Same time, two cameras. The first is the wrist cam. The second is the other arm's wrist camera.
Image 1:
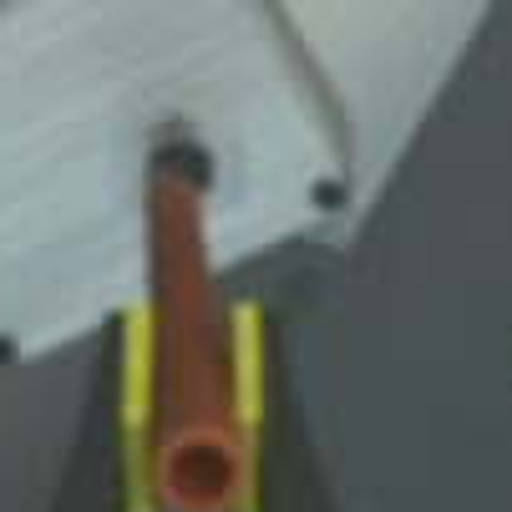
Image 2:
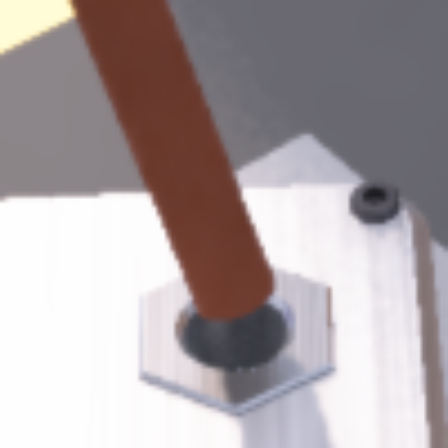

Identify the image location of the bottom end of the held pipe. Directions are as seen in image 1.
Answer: (170, 202)
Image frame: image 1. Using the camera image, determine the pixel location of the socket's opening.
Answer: (179, 173)
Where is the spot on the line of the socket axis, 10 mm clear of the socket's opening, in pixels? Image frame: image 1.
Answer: (178, 209)
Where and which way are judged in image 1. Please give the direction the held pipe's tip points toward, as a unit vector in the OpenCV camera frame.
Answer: [-0.04, -0.25, 0.97]
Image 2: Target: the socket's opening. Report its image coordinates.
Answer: (235, 326)
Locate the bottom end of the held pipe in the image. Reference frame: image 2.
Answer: (235, 294)
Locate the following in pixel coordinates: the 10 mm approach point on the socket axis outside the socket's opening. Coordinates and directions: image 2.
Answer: (229, 253)
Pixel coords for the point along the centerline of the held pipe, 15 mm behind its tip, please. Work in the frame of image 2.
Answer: (183, 164)
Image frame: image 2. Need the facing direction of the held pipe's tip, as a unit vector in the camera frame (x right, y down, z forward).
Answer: [0.29, 0.76, 0.58]
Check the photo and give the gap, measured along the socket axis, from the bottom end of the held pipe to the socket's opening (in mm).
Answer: 6.1 mm
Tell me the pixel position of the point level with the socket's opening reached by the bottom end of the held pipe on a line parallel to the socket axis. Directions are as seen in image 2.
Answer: (239, 338)
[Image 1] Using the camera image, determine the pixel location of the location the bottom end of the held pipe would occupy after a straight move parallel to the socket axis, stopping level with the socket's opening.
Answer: (171, 180)
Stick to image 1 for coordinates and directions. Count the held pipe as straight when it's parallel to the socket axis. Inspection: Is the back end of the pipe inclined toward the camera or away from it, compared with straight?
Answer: The back end is inclined 19° toward the camera.
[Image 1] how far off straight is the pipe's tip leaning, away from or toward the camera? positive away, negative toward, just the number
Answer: +19°
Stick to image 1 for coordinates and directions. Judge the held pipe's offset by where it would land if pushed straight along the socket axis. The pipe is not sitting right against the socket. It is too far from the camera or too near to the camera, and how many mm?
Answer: Too far from the camera, by 1.2 mm.
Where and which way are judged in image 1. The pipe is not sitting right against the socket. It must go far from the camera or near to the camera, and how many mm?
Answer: Near to the camera, by 1.2 mm.
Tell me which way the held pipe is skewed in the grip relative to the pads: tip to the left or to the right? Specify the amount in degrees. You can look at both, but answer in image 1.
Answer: Left, 2°
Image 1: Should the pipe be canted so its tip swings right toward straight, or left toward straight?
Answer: Right
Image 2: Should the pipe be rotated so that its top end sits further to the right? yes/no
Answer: yes
